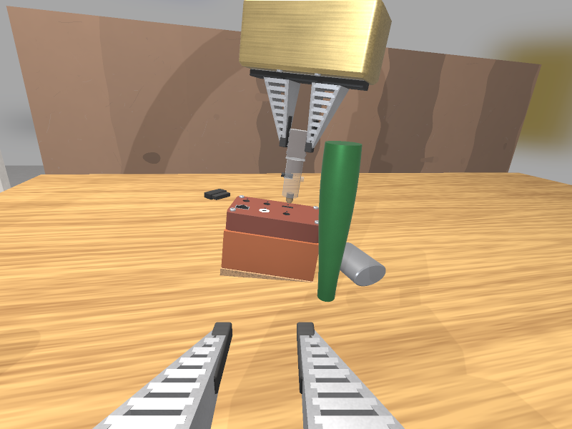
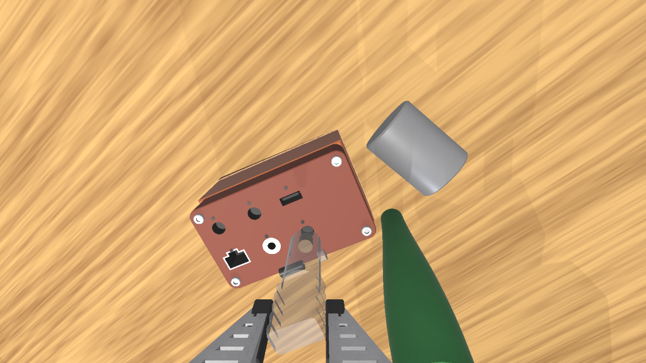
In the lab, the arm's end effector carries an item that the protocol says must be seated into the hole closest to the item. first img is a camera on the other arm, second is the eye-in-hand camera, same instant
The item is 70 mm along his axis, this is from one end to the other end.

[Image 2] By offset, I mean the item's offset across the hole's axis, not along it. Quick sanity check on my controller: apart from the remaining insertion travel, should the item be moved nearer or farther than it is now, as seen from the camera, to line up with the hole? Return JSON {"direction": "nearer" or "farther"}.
{"direction": "farther"}
